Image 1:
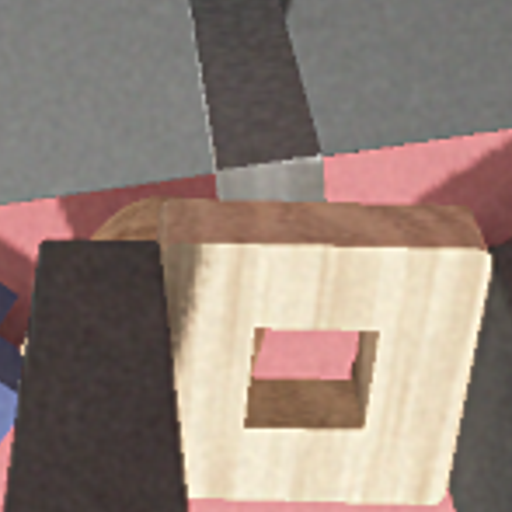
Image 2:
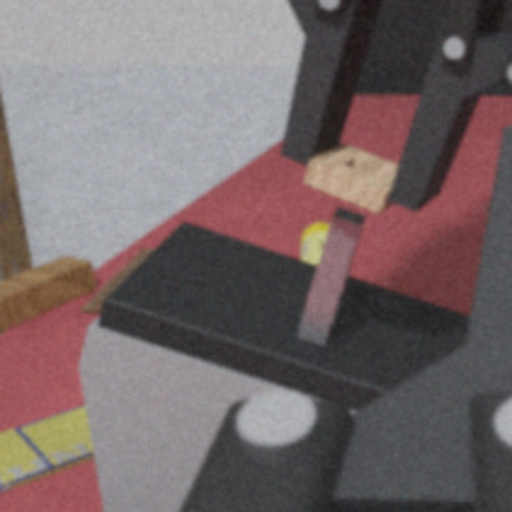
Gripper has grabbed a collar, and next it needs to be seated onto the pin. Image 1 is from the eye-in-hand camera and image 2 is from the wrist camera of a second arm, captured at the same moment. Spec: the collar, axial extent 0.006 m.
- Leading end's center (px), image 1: (300, 330)
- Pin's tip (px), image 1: (274, 208)
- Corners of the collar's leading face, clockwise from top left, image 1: (159, 196), (475, 203), (428, 452), (143, 444)
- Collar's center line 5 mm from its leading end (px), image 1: (309, 373)
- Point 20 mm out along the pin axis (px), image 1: (309, 372)
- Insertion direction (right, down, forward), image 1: [0.03, -0.57, 0.82]
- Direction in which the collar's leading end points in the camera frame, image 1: [0.04, -0.57, 0.82]
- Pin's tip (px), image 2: (349, 215)
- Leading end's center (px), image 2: (357, 188)
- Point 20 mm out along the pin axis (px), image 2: (371, 141)
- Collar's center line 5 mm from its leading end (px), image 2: (362, 169)
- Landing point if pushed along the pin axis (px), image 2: (347, 222)
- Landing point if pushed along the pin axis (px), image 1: (285, 260)
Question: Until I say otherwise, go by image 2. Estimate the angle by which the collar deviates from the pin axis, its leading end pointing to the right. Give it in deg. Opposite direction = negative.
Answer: 0
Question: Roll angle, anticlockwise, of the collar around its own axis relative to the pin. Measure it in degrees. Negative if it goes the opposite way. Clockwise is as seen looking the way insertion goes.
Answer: -11
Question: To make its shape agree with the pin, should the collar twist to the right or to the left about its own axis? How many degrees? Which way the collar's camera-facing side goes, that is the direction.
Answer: 11° right
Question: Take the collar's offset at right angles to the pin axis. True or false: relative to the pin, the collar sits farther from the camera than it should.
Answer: False
